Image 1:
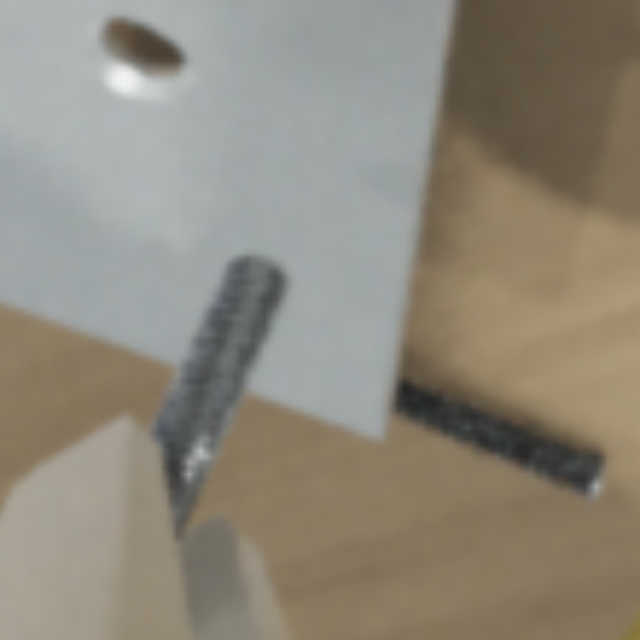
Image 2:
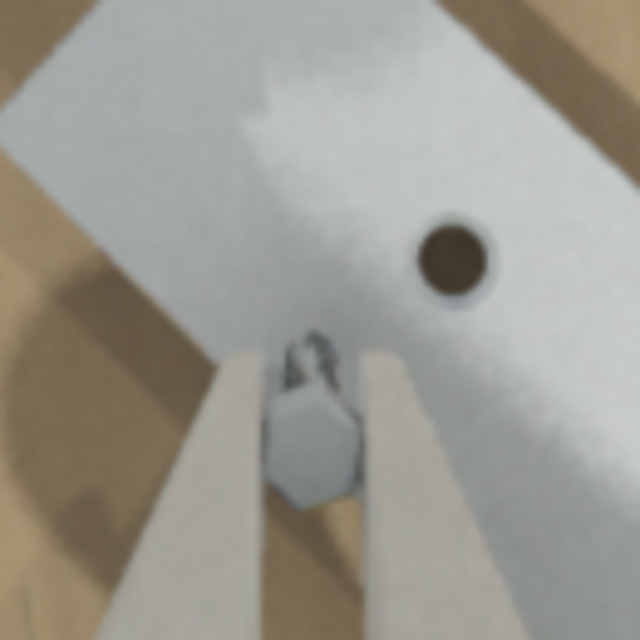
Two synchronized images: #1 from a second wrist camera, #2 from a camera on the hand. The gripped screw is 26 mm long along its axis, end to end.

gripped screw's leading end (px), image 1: (260, 273)
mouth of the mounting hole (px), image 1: (136, 59)
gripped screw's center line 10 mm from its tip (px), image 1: (198, 409)
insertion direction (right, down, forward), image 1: [0.38, -0.71, 0.59]
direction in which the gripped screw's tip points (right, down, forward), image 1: [0.37, -0.66, 0.65]
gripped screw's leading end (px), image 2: (311, 358)
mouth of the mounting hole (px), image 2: (452, 261)
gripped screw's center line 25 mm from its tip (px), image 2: (311, 452)
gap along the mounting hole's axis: 0.88 cm
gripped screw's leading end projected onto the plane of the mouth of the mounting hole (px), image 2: (318, 340)
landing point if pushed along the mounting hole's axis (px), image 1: (313, 156)
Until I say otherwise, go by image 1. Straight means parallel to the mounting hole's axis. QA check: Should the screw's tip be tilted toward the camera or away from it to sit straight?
The tip should be tilted 5° toward the camera.
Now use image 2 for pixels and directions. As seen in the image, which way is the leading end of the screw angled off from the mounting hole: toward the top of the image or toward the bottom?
top
